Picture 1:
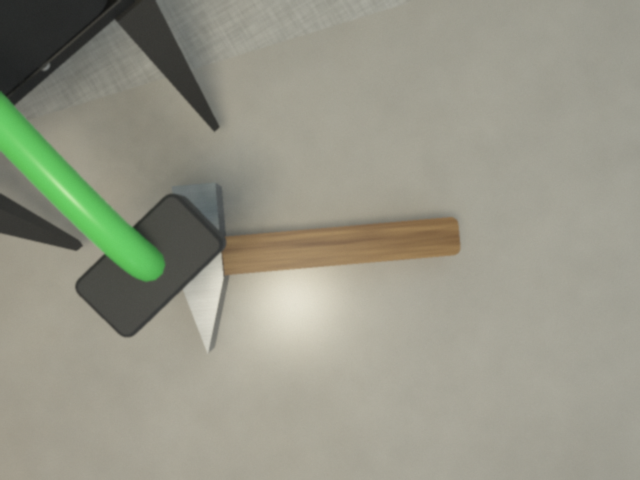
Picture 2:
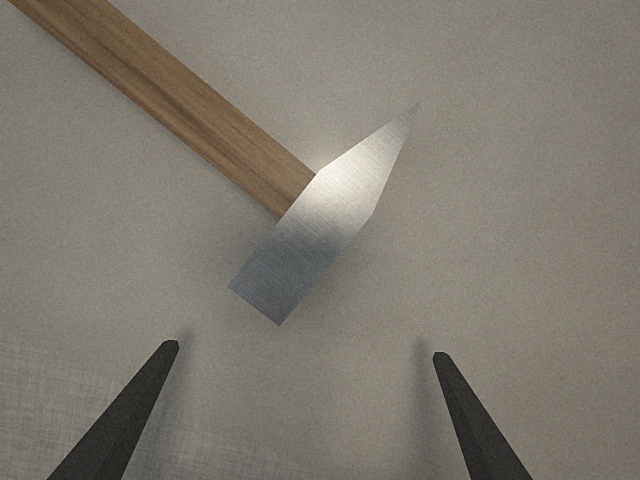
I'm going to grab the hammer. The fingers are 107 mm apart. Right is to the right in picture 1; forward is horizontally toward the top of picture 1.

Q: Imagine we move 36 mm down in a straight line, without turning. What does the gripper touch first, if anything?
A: The table
